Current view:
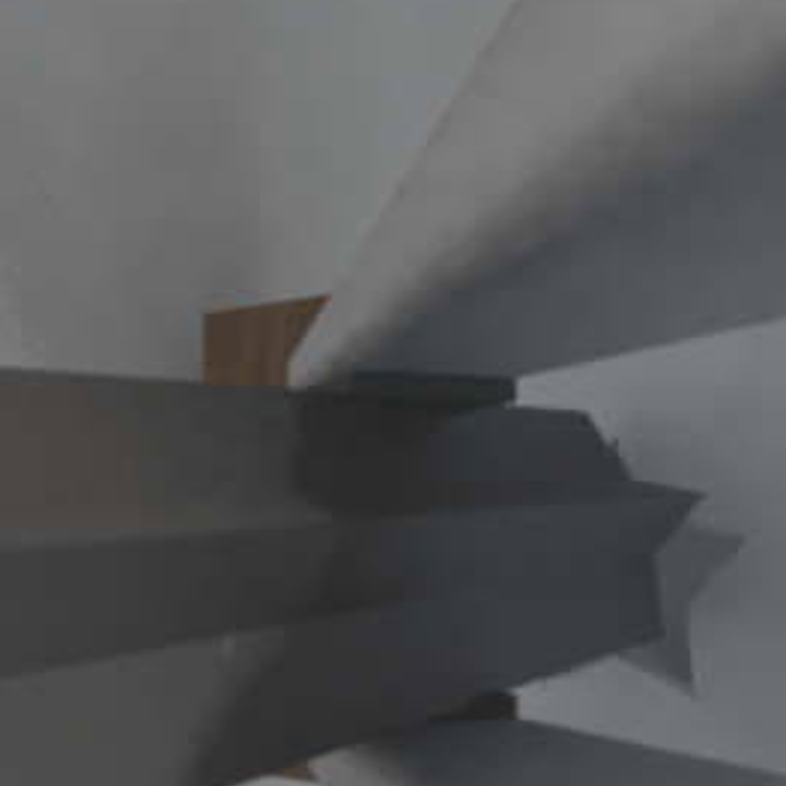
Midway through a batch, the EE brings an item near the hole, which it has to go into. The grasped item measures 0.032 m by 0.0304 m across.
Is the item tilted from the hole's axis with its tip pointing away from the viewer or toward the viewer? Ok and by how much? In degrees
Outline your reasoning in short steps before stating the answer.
Tip at (591, 534)
50 mm back along its center line: (402, 559)
If it were straight, that would be at (386, 538)
The difference has a component of 15.2 px toward the viewer
At about 8.04 px/mm, that's 15.2 / 8.04 = 1.9 mm
Its tail end leans asin(1.9 / 50) = 2° that way, so its tip points away from the viewer
Answer: 2° away
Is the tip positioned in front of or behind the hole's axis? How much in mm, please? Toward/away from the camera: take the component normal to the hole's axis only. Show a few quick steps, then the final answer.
Tip at (591, 534), hole at (615, 578)
Gap along the axis ≈ 4.4 mm
Pushed straight in, it lands at (604, 534)
Its miss has a component of 8.7 px away from the viewer
Scale that way ≈ 6.75 px/mm
Offset = 8.7 / 6.75 = 1.3 mm
Answer: 1.3 mm behind
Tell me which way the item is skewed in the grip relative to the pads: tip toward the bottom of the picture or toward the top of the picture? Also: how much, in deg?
3° up
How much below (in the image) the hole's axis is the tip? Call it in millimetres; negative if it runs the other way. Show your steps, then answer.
Tip at (591, 534), hole at (615, 578)
Gap along the axis ≈ 4.4 mm
Pushed straight in, it lands at (604, 534)
Its miss has a component of 44.8 px toward the top of the picture
Scale that way ≈ 7.21 px/mm
Offset = 44.8 / 7.21 = 6.2 mm
Answer: -6.2
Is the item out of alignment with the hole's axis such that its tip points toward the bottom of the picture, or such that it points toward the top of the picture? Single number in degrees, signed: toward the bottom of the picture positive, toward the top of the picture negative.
-3
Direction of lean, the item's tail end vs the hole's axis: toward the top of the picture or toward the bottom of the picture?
Down
